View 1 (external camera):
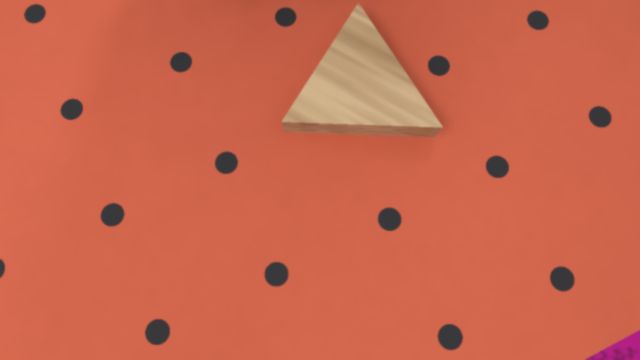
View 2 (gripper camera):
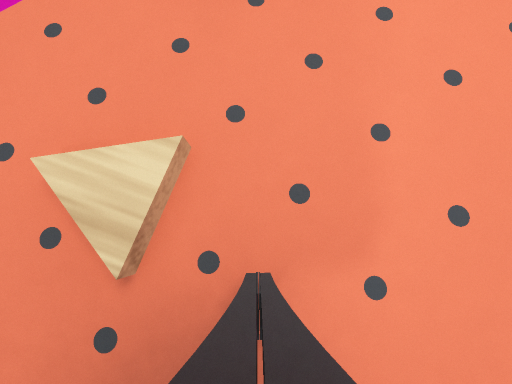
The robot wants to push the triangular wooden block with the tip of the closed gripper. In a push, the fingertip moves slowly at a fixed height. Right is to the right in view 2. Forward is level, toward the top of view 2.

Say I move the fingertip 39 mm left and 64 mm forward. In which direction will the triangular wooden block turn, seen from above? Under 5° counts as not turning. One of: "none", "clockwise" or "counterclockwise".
counterclockwise
